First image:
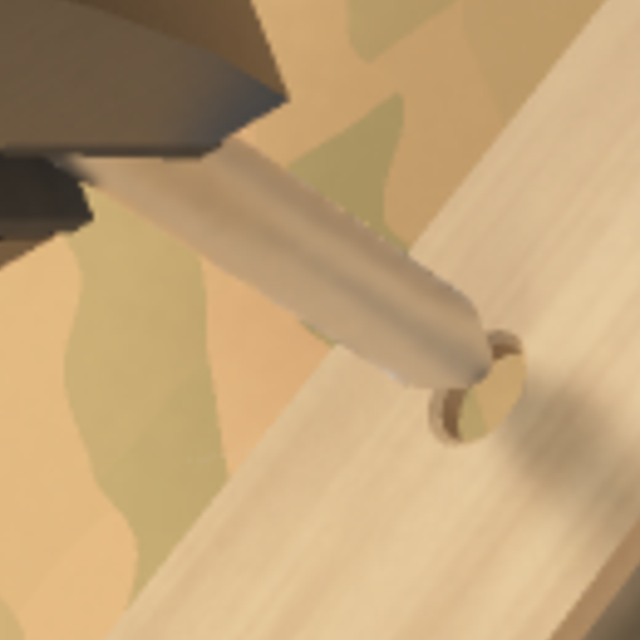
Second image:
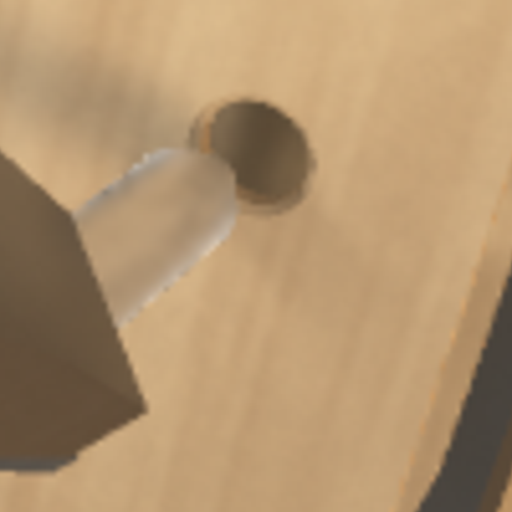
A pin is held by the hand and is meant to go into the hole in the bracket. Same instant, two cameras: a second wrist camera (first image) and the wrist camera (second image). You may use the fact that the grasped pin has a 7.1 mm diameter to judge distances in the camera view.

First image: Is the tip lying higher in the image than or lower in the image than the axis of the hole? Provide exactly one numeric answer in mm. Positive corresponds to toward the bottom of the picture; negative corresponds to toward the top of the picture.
-1.1
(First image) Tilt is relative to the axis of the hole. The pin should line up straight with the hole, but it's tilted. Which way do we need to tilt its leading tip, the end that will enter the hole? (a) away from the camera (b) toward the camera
b
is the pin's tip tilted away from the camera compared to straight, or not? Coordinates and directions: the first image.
yes
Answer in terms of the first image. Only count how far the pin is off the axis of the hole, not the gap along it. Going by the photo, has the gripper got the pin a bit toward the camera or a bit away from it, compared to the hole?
A bit toward the camera, 1.6 mm.
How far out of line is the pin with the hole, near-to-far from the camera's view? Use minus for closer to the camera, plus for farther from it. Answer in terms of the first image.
-1.6 mm
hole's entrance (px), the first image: [477, 388]
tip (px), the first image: [473, 365]
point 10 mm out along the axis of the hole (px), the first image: [374, 324]
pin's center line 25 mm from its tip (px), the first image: [211, 190]
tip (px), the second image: [212, 177]
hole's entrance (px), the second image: [252, 156]
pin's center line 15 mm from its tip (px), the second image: [108, 260]
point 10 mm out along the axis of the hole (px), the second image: [200, 208]
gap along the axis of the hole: 2.6 mm
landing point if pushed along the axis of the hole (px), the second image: [225, 164]
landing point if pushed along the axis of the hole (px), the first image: [499, 381]
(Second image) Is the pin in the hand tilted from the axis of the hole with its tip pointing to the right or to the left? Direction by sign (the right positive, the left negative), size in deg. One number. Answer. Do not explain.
5
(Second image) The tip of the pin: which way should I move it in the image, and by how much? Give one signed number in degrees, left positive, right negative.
5°
